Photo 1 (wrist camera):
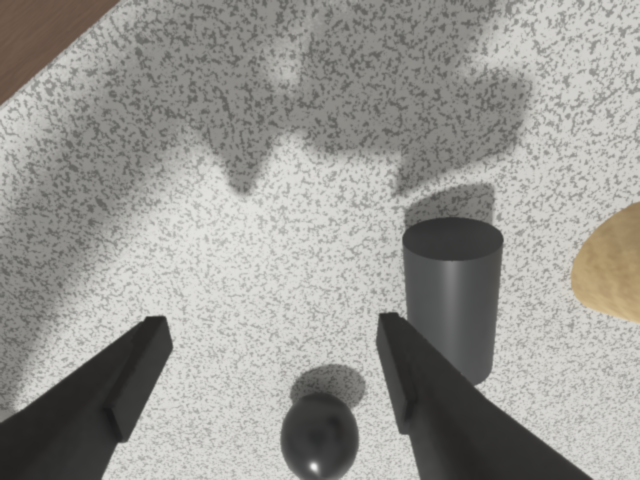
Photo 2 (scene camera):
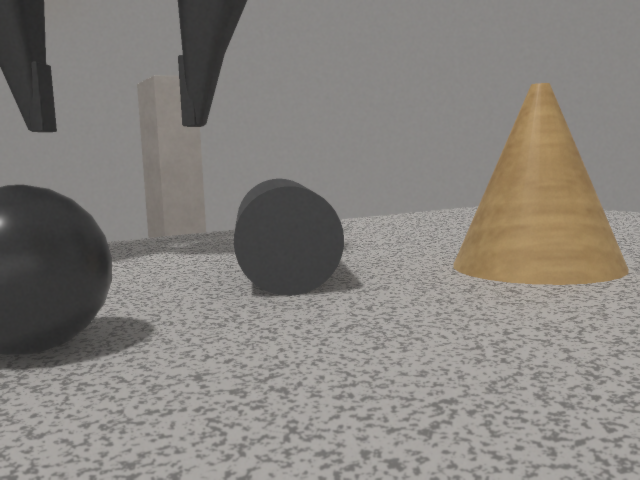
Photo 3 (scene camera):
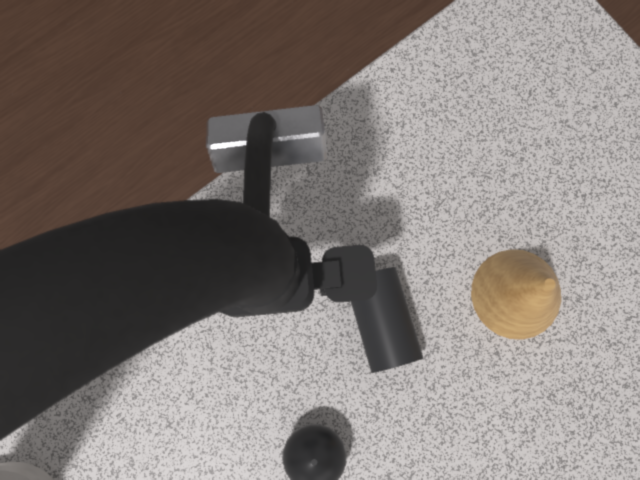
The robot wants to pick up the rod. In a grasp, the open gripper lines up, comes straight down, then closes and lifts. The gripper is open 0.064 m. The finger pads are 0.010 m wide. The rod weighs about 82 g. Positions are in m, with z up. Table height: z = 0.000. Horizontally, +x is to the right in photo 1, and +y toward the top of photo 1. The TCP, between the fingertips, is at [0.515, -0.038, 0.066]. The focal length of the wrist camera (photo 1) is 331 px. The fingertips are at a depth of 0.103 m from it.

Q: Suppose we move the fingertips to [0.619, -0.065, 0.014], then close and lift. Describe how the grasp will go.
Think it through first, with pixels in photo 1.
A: Open fingertips: [432, 296] and [557, 295]
Their height above the table: 0.014 m
Way in: a finger hits the rod at [454, 321].
Answer: A finger hits the rod on the way in.

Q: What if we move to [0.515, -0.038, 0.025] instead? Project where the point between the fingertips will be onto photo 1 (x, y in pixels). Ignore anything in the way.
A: [283, 263]

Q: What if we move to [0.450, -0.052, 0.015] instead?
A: [144, 282]

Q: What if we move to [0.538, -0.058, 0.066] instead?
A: [344, 375]

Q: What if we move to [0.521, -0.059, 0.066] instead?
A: [296, 378]
